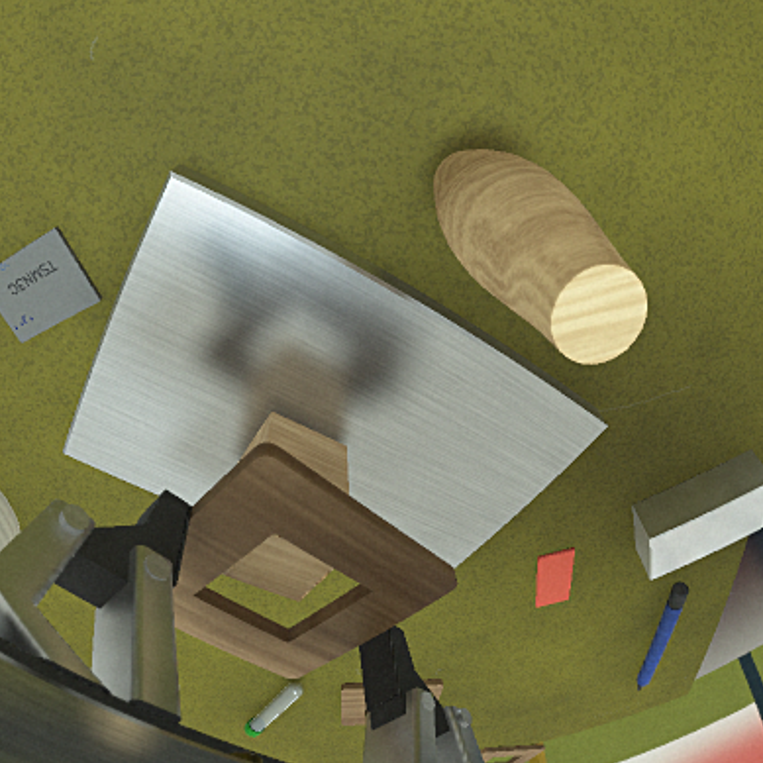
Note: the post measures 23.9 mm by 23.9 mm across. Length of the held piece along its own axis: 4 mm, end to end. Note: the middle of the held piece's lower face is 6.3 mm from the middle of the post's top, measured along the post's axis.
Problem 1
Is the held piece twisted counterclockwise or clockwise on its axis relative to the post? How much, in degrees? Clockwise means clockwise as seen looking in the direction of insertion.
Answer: 12 degrees clockwise
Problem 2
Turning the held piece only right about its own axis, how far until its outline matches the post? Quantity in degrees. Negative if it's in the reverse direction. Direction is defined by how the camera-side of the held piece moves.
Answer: -12
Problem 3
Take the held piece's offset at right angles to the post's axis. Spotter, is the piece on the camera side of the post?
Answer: Yes
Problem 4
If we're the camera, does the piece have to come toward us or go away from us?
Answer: away from us
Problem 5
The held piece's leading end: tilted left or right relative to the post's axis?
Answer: left
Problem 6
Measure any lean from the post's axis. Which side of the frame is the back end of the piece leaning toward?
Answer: Right
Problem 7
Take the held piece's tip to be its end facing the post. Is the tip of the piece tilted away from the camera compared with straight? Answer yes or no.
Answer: yes
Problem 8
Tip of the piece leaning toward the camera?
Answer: No
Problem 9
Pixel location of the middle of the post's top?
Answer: (281, 568)
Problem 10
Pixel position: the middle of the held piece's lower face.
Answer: (282, 580)
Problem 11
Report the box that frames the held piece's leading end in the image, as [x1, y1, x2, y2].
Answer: [113, 436, 458, 667]
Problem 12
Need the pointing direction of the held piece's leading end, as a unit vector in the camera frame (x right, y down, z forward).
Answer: [0.02, -0.57, 0.82]
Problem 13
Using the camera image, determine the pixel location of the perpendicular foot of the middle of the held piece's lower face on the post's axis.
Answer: (279, 590)
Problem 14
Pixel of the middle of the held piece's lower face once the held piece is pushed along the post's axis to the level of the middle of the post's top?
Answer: (284, 558)
